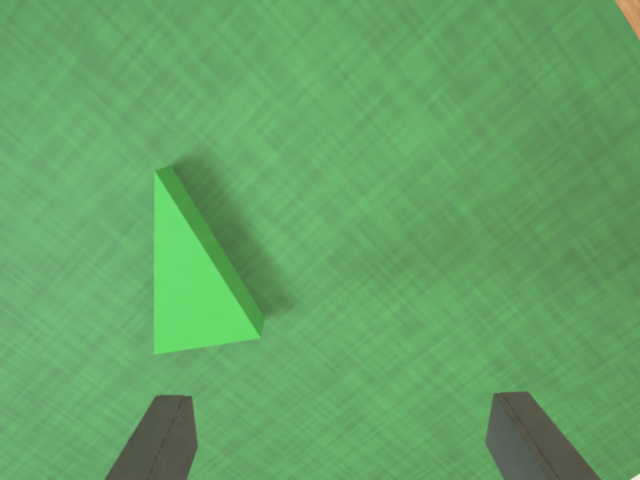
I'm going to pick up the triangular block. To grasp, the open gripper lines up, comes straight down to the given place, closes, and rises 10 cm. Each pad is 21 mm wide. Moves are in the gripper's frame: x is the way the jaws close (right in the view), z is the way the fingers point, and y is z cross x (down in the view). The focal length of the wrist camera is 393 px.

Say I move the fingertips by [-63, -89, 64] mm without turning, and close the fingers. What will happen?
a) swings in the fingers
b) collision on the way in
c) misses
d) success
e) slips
c

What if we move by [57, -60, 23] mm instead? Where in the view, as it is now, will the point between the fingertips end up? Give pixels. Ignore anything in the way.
[506, 228]

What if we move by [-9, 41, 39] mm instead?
[316, 426]

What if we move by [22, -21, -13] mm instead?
[422, 394]
